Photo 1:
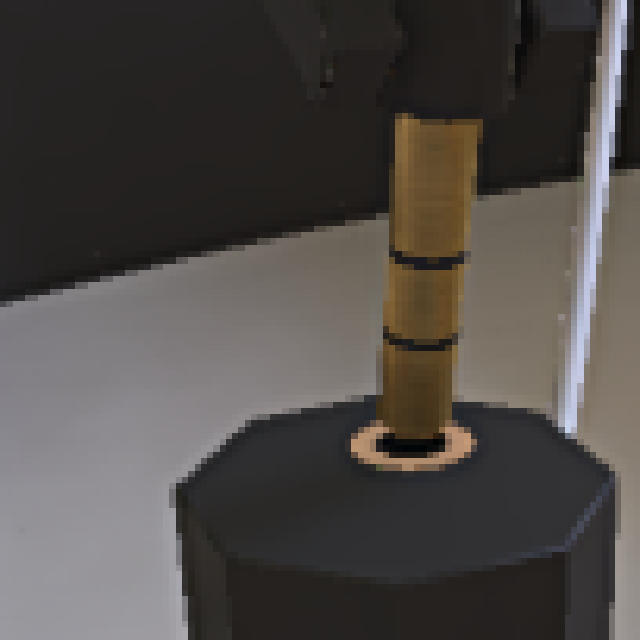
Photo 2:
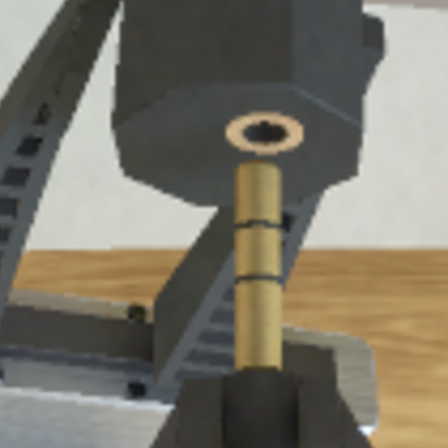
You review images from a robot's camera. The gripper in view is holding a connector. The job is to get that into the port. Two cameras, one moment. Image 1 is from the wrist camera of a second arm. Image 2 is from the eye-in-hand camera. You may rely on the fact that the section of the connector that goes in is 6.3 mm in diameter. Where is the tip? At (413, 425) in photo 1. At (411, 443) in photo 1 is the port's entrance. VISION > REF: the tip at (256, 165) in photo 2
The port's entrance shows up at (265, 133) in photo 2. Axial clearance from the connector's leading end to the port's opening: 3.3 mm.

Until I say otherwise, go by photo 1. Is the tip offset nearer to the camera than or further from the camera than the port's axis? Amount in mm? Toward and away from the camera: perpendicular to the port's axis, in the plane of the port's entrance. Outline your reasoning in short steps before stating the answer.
Photo 1: tip at (413, 425), port at (411, 443)
Photo 2: tip at (256, 165), port at (265, 133)
Let g be the gap along the axis, d the offset away from photo 1's camera, and s the offset to the right in photo 1
s ≈ 0.2 mm
In photo 1 it looks 1.5 mm out along the axis: 0.91 g + 0.42 d = 1.5
In photo 2 it looks 4.5 mm out along the axis: 0.86 g - 0.47 d + 0.19 s = 4.5
Solving: g = 3.3 mm, d = -3.5 mm
=> Nearer, 3.5 mm

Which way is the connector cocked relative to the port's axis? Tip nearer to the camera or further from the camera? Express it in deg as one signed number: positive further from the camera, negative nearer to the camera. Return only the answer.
+7

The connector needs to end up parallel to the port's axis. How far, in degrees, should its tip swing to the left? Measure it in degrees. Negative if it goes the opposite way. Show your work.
Tip at (413, 425)
30 mm back along its center line: (440, 97)
If it were straight, that would be at (408, 83)
The difference has a component of 31.5 px to the right
At about 13.04 px/mm, that's 31.5 / 13.04 = 2.4 mm
Its rear end leans asin(2.4 / 30) = 5° that way, so its tip points to the left
=> -5
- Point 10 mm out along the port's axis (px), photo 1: (409, 338)
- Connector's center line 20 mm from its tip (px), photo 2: (257, 304)
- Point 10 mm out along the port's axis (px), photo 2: (263, 197)
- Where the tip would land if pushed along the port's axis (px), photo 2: (257, 145)
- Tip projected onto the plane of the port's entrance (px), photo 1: (414, 460)
